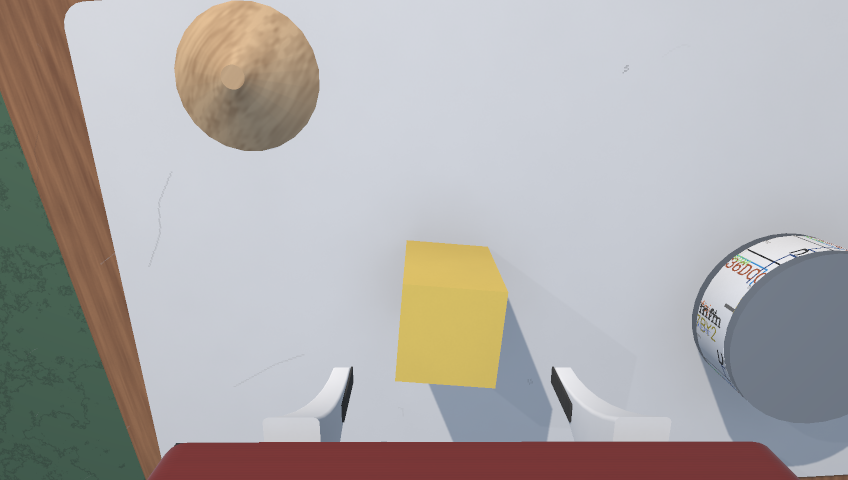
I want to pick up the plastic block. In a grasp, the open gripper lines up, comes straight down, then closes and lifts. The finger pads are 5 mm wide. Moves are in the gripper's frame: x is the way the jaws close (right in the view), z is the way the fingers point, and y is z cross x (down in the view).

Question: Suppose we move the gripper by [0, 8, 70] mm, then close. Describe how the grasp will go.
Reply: It's held firmly, and lifts cleanly.
